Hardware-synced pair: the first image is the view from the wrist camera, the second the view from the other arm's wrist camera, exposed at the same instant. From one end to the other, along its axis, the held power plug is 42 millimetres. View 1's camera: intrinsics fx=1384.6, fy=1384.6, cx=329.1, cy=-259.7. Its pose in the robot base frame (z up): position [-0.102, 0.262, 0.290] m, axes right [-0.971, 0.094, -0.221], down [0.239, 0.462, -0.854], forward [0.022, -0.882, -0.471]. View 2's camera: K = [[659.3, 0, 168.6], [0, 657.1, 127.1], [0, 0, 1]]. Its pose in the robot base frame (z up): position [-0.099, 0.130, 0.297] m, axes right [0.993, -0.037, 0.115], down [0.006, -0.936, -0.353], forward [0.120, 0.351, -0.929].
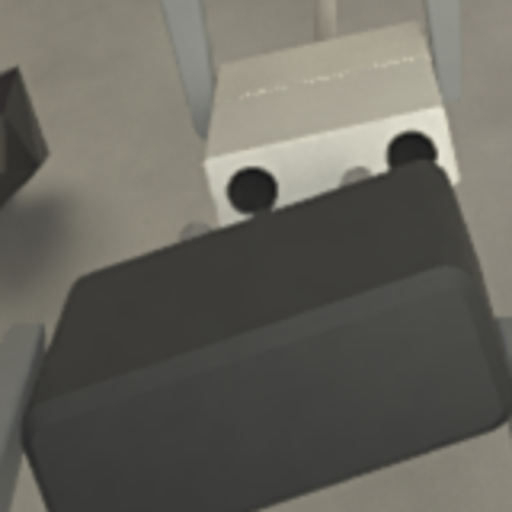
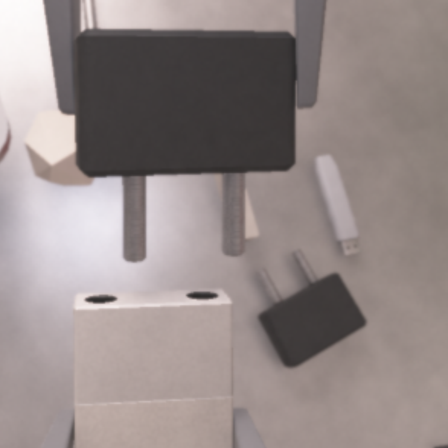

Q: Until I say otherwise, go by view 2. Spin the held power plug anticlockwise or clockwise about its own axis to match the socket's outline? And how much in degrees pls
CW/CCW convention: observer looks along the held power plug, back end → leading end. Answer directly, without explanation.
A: clockwise, 6°

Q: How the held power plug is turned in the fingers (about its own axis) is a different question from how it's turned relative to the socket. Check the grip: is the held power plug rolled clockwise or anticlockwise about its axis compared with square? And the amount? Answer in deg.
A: anticlockwise, 20°

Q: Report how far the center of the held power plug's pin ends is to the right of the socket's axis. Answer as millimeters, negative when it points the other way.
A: 6.2

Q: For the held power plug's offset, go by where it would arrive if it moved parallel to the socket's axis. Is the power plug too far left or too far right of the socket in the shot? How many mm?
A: Right, 6.2 mm

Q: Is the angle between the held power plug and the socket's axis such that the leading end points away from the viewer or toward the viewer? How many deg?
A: away, 3°

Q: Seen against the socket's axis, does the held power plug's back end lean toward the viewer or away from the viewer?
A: toward

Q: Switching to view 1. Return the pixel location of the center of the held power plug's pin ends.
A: [278, 211]

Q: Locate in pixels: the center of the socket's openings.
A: [332, 173]

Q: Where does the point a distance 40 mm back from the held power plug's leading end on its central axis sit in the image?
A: [268, 413]

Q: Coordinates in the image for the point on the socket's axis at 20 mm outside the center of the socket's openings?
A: [337, 258]

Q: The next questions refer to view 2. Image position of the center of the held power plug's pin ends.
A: [185, 257]

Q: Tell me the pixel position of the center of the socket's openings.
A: [152, 297]

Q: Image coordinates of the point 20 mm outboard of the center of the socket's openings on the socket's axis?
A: [151, 190]

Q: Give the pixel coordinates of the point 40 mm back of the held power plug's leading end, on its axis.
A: [184, 43]

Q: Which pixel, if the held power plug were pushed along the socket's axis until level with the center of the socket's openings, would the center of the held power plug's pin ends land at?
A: [185, 296]

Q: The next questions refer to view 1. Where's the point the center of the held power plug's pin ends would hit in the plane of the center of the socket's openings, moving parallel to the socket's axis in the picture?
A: [279, 182]
